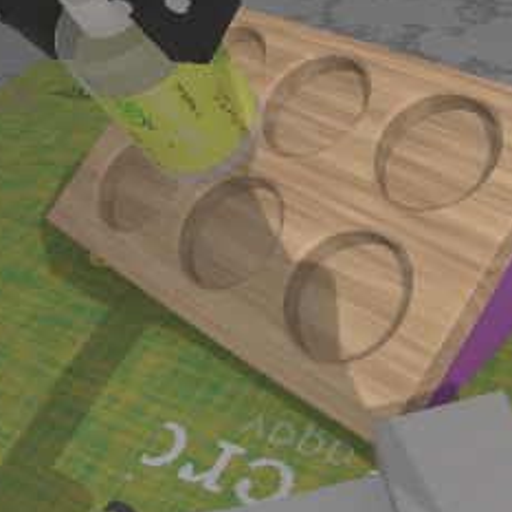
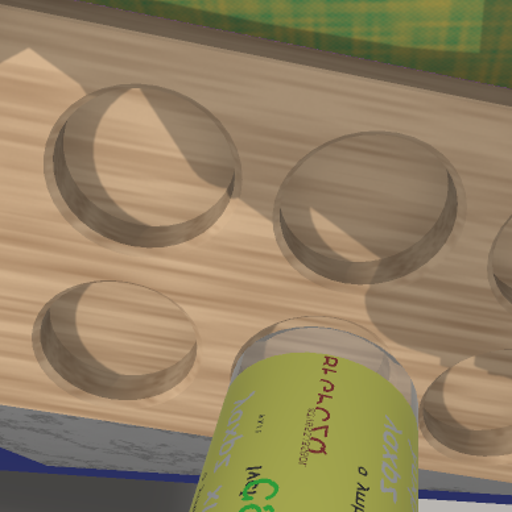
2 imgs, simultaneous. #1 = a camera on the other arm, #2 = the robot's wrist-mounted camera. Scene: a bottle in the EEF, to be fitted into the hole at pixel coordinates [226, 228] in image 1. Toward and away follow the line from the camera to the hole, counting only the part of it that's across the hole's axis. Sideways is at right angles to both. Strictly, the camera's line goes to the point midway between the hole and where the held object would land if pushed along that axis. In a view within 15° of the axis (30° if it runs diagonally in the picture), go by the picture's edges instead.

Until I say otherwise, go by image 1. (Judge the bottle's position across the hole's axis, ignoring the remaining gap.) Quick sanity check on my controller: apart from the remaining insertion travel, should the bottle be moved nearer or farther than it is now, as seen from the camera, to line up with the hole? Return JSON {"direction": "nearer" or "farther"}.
{"direction": "farther"}
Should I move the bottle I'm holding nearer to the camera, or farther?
I should move it farther.
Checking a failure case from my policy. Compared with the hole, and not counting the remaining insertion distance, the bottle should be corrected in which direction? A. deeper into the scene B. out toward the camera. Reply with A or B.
A
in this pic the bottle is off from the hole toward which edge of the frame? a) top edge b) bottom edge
a
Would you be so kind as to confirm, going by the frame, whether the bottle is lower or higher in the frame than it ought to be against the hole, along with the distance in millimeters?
Higher, 17.8 mm
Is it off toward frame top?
Yes
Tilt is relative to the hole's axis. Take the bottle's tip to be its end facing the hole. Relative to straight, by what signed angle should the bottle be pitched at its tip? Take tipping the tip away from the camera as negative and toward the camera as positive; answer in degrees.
+10°
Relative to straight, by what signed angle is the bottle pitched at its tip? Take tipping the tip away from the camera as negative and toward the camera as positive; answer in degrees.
-10°
